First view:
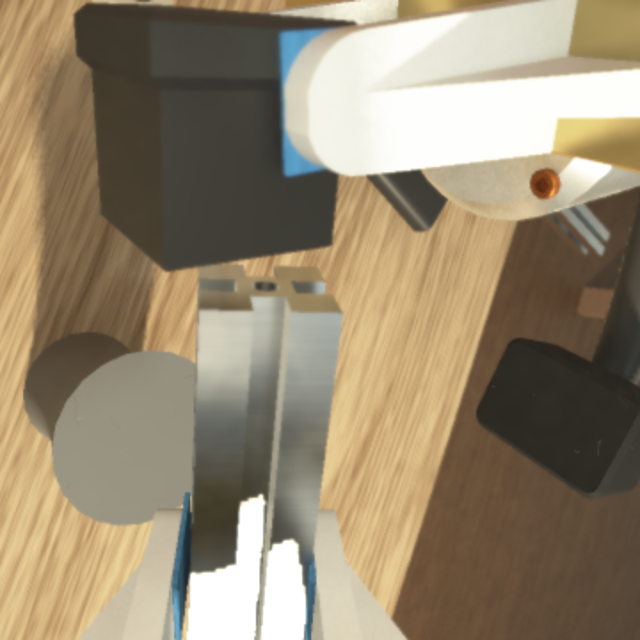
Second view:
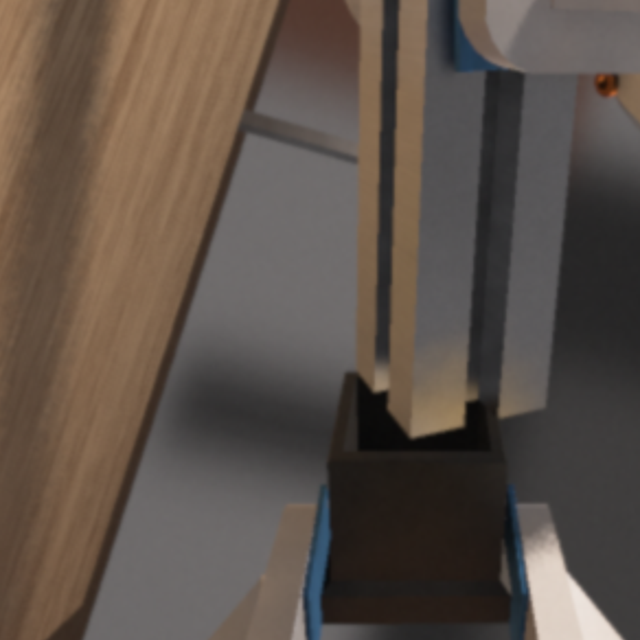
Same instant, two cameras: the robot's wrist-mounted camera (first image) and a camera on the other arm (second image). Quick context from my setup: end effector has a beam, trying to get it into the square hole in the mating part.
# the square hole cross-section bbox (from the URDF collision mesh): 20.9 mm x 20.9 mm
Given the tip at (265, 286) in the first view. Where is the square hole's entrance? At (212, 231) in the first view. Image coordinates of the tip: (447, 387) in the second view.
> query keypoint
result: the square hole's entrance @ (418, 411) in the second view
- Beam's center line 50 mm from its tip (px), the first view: (246, 542)
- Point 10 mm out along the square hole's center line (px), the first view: (211, 294)
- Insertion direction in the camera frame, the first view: [0.06, -0.91, -0.41]
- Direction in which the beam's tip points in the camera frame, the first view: [0.08, -0.93, -0.37]
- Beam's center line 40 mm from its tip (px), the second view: (462, 102)
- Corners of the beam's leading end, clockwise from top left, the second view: (355, 369), (475, 348), (545, 407), (410, 437)
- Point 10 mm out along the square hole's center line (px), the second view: (419, 353)
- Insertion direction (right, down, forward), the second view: [-0.02, 0.94, 0.34]
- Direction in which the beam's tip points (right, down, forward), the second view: [-0.05, 0.95, 0.30]
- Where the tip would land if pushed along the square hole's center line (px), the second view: (445, 437)
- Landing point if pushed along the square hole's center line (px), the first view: (267, 234)

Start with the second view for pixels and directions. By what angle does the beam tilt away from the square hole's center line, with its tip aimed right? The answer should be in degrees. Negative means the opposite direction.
-1

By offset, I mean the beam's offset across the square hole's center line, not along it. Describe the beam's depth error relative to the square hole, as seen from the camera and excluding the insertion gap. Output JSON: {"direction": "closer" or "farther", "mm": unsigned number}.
{"direction": "closer", "mm": 6.9}

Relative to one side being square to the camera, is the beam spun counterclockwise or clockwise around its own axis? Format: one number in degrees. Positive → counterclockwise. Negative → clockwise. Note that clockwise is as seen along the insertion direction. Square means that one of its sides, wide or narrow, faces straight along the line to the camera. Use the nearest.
+28

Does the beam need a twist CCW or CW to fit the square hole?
It needs a 25° twist CW.

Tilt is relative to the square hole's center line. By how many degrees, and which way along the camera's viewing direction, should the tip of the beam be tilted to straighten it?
2° away from the camera

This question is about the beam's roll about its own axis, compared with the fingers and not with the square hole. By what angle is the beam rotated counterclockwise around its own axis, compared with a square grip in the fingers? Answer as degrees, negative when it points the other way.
-5

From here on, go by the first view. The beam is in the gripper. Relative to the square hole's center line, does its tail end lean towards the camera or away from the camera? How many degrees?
Towards, 2°

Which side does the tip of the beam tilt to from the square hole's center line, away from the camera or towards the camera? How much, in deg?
Away, 2°
